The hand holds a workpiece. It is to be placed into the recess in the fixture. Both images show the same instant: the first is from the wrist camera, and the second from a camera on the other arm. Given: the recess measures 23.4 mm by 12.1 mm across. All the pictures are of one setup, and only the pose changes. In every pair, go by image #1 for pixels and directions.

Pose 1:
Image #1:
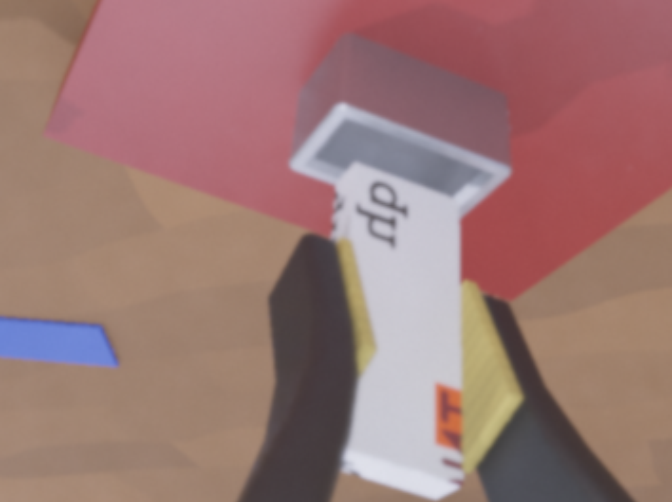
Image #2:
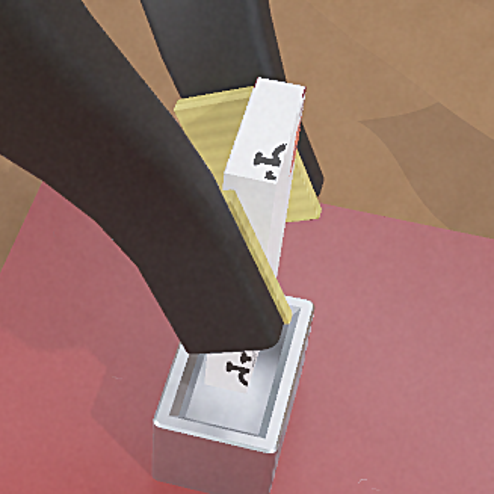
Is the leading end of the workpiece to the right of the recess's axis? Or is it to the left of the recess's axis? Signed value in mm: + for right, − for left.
0.0

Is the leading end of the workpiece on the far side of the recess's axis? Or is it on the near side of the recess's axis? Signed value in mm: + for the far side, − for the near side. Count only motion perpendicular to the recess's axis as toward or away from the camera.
0.0

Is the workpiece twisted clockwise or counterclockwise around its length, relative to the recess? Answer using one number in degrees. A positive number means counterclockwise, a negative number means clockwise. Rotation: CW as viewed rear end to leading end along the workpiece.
0

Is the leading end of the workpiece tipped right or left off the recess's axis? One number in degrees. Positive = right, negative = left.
0

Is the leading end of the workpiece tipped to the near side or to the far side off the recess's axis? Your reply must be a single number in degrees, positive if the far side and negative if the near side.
0
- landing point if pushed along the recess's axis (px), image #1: [398, 170]

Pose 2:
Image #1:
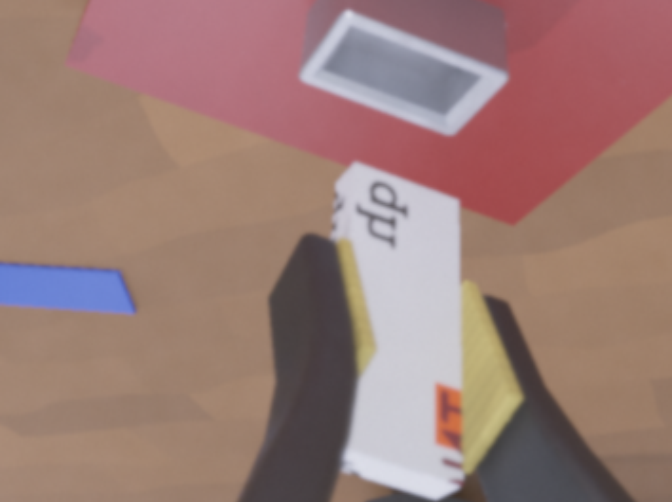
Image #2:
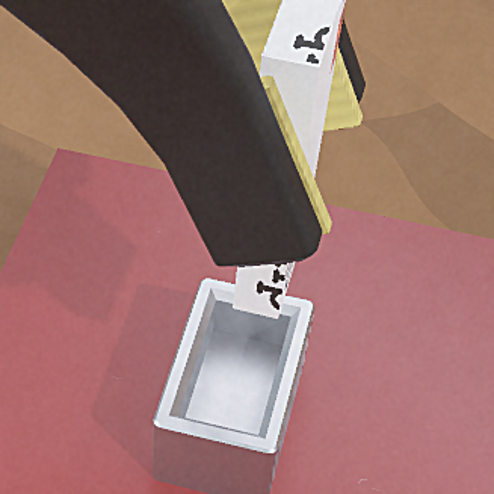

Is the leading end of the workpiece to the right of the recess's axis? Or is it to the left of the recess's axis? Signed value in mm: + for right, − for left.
0.0

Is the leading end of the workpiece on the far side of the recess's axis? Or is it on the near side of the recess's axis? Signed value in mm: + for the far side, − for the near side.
3.1

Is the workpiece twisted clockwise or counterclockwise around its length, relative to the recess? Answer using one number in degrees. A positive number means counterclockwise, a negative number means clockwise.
-1

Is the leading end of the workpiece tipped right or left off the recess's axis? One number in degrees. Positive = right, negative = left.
0

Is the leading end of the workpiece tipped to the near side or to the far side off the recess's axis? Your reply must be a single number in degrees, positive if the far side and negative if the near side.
0
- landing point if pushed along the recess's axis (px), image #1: [400, 90]

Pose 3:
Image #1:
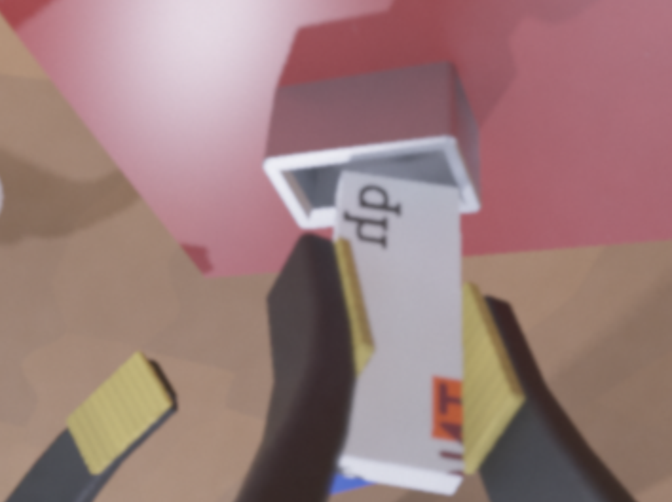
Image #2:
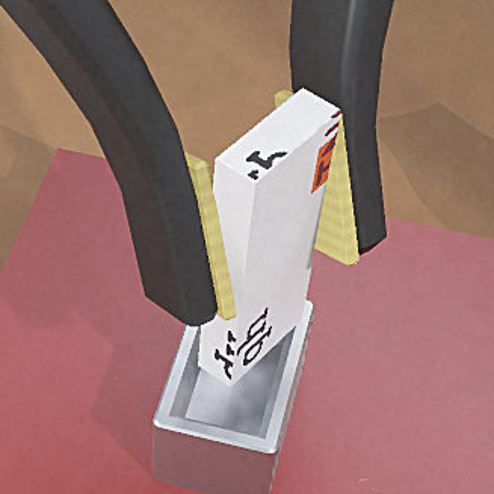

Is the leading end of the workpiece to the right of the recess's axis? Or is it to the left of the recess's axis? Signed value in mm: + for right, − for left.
3.8

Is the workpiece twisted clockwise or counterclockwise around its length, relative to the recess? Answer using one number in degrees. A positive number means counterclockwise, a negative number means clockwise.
-26

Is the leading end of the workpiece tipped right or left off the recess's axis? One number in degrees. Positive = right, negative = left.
0

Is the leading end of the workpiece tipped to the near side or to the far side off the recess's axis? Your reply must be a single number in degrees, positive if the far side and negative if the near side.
0
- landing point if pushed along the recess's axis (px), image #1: [397, 189]

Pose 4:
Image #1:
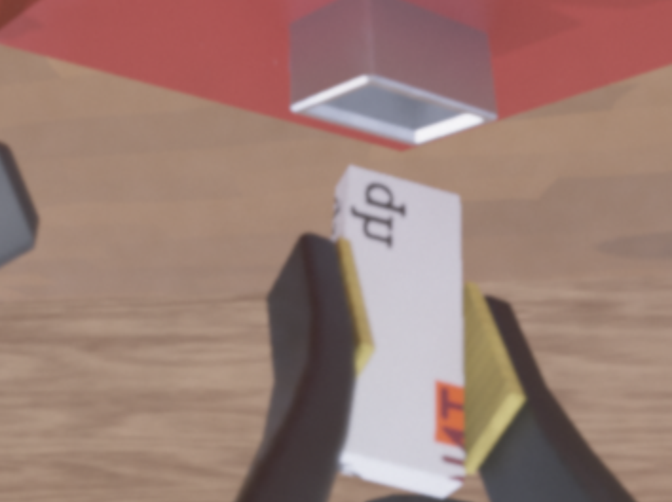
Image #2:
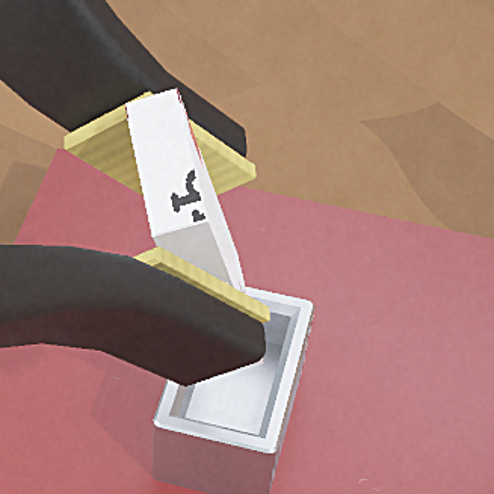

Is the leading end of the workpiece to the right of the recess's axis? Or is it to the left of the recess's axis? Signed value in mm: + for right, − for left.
-0.6

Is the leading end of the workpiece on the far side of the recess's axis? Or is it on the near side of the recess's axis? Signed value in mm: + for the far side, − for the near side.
-3.0

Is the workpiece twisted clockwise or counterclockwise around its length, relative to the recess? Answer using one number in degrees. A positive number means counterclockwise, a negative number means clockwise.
25

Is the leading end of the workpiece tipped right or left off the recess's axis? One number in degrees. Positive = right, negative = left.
5

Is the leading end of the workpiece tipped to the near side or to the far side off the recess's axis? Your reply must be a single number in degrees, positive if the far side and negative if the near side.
20
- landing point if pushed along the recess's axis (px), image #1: [391, 109]
